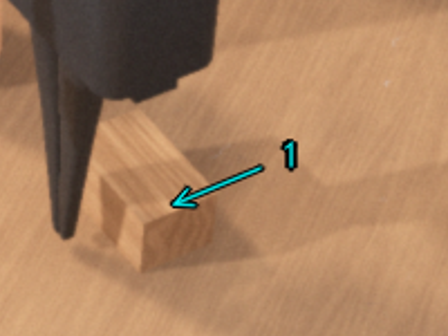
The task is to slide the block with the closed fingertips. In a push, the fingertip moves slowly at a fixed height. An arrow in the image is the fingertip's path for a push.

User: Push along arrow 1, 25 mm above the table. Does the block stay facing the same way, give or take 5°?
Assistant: No.
